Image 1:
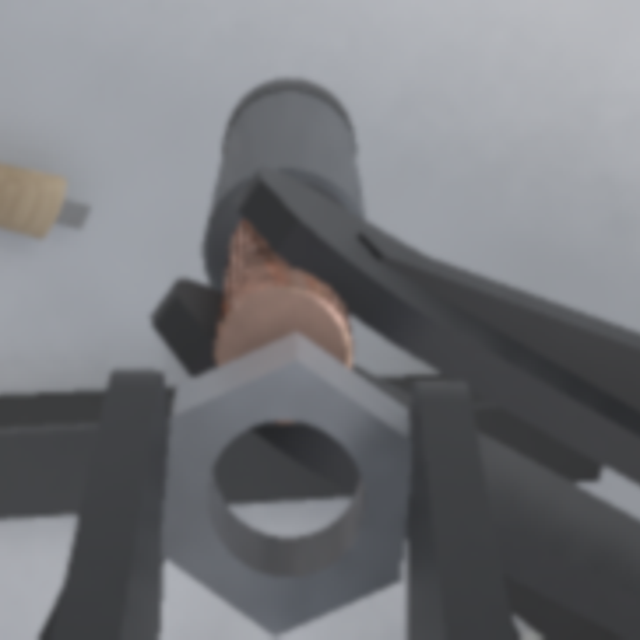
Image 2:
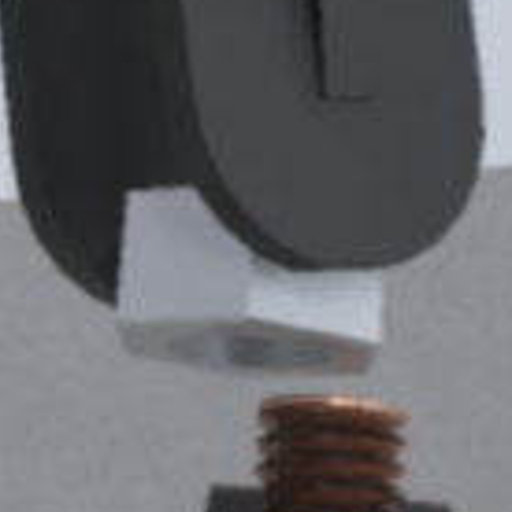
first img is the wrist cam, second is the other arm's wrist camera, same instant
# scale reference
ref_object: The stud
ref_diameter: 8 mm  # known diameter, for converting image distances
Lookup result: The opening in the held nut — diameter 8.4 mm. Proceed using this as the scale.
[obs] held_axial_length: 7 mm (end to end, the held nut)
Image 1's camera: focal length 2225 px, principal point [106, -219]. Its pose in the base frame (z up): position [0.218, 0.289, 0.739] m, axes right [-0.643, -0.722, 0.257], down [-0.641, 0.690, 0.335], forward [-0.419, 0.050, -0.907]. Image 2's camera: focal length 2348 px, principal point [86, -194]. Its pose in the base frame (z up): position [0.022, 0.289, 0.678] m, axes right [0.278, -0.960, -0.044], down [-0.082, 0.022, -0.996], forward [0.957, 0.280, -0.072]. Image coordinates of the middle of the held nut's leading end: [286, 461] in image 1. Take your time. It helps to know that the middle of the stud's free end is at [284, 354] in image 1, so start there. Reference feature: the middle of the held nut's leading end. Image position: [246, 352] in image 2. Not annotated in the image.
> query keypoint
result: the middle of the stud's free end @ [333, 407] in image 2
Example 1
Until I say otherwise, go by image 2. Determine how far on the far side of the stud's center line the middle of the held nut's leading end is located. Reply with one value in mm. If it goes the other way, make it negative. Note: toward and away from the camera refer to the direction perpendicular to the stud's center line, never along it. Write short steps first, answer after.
Image 2: leading end at [246, 352], stud at [333, 407]
Image 1: leading end at [286, 461], stud at [284, 354]
Let g be the gap along the axis, d the offset away from image 2's camera, and s the offset to the right in image 2
s ≈ -4.5 mm
In image 2 it looks 2.3 mm out along the axis: 0.99 g - 0.17 d = 2.3
In image 1 it looks 0.3 mm across the axis (right is positive): -0.84 d + 0.55 s = 0.3
Solving: g = 1.8 mm, d = -3.3 mm
Final answer: -3.3
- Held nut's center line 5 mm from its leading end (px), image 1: [286, 488]
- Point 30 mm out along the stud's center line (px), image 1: [279, 519]
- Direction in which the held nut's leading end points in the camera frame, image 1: [0.09, 0.02, 1.00]
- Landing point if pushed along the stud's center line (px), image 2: [244, 388]
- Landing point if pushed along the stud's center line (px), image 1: [286, 452]
